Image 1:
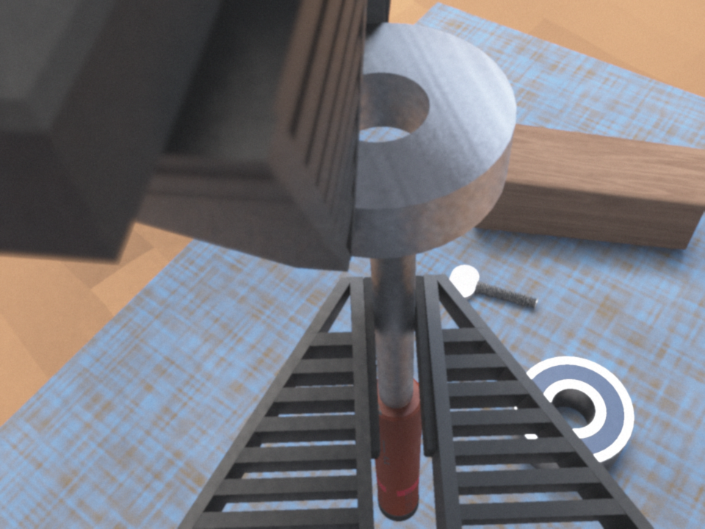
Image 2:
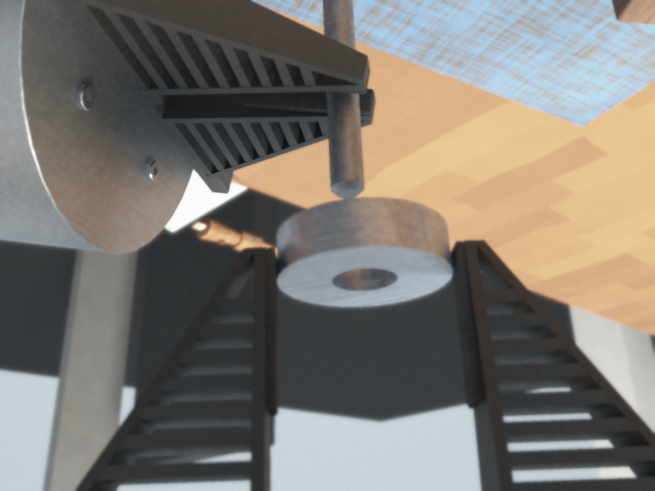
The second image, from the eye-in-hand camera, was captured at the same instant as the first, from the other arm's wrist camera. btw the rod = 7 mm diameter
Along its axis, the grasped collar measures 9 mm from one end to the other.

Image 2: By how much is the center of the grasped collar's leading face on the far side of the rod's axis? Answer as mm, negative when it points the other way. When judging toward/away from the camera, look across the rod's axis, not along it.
-1.5

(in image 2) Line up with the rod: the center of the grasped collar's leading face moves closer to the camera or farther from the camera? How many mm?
Farther, 1.5 mm

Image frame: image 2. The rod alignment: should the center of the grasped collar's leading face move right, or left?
Left

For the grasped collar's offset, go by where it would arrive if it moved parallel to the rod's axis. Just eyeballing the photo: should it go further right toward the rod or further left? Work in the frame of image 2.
It should go further left.
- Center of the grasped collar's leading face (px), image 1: (380, 159)
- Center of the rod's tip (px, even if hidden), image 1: (392, 220)
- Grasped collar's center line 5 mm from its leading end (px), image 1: (379, 132)
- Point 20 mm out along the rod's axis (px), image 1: (389, 114)
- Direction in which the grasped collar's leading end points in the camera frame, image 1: [0.06, 0.59, 0.81]
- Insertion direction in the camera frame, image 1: [0.06, 0.58, 0.81]
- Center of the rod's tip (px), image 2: (347, 193)
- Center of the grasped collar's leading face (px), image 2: (361, 234)
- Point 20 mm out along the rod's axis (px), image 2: (352, 286)
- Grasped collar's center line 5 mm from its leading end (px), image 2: (363, 258)
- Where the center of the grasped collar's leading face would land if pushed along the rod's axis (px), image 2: (359, 189)
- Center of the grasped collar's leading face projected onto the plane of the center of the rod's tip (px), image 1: (382, 208)

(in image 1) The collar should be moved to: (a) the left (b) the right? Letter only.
b
